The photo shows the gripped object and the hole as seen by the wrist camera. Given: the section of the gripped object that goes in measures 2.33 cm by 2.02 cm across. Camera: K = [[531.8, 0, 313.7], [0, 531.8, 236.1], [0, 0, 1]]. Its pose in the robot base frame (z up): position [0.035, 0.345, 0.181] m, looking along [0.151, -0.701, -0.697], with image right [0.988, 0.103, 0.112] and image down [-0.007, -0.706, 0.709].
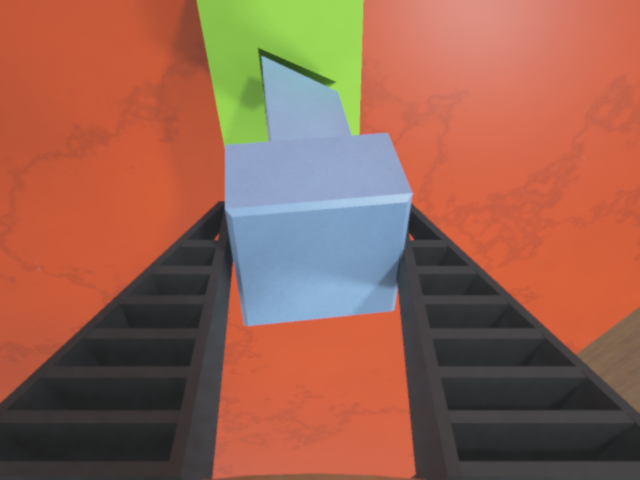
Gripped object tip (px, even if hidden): [288, 92]
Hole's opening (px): [287, 86]
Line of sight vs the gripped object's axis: 29 degrees
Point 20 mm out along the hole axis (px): [293, 126]
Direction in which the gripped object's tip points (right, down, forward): [-0.12, -0.69, 0.72]
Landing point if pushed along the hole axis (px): [287, 81]
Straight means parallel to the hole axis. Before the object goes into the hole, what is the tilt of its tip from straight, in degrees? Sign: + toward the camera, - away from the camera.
-2°
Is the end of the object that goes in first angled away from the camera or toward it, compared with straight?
away
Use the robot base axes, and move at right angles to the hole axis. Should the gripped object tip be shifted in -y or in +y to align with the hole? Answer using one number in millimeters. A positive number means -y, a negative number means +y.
+1.4
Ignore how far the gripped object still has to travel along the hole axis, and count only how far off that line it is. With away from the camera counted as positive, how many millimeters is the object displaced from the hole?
-1.4 mm
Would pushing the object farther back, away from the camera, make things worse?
No
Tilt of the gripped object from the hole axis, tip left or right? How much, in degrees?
Left, 1 degree
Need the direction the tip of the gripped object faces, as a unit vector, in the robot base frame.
[-0.01, -0.03, -1.00]
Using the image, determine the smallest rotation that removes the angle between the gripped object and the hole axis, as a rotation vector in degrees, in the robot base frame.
[2, 0, 0]
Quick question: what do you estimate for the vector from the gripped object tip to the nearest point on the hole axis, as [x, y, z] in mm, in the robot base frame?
[0.1, -1.4, 0.0]
